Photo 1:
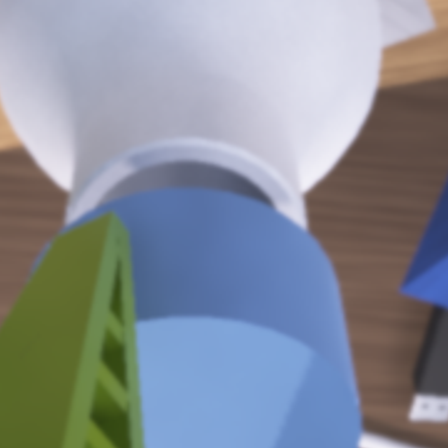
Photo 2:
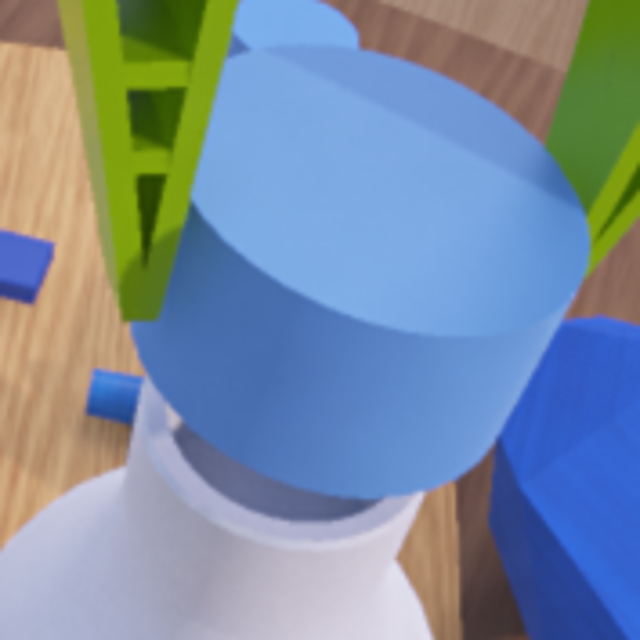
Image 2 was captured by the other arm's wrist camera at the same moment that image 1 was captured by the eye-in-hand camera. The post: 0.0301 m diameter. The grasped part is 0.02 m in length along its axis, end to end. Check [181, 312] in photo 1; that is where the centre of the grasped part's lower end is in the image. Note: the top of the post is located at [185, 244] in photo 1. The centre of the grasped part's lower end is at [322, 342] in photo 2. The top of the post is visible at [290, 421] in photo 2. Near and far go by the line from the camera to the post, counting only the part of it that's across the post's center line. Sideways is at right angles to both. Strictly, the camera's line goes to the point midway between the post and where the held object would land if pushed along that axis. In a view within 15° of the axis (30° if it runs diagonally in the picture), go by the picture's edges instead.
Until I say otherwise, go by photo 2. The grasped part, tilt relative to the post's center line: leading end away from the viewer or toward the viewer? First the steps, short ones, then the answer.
Leading end at [322, 342]
20 mm back along its center line: [384, 179]
If it were straight, that would be at [372, 179]
The difference has a component of 4.2 px away from the viewer
At about 7.34 px/mm, that's 4.2 / 7.34 = 0.6 mm
Its back end leans asin(0.6 / 20) = 2° that way, so its leading end points toward the viewer
Final answer: toward
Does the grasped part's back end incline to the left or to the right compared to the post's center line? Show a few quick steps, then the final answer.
Leading end at [322, 342]
20 mm back along its center line: [384, 179]
If it were straight, that would be at [372, 179]
The difference has a component of 11.7 px to the right
At about 12.11 px/mm, that's 11.7 / 12.11 = 1.0 mm
Its back end leans asin(1.0 / 20) = 3° that way, so its leading end points to the left
Final answer: right
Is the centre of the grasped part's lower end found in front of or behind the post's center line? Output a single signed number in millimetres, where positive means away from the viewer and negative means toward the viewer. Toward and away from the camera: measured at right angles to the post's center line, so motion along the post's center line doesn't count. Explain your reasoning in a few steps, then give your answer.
Photo 2: leading end at [322, 342], post at [290, 421]
Photo 1: leading end at [181, 312], post at [185, 244]
Let g be the gap along the axis, d the offset away from photo 2's camera, and s the offset to the right in photo 2
s ≈ 0.6 mm
In photo 2 it looks 7.9 mm out along the axis: 0.67 g + 0.74 d = 7.9
In photo 1 it looks -0.5 mm across the axis (right is positive): 1.0 d - 0.03 s = -0.5
Solving: g = 12.3 mm, d = -0.5 mm
Final answer: -0.5
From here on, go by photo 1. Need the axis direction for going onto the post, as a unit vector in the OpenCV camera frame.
[-0.01, -0.55, 0.83]
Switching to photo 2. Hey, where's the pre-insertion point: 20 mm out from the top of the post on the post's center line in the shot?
[335, 277]
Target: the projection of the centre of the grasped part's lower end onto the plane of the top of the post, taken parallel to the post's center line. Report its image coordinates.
[294, 426]
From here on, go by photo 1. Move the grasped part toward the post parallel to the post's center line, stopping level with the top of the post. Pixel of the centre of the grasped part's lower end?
[182, 248]
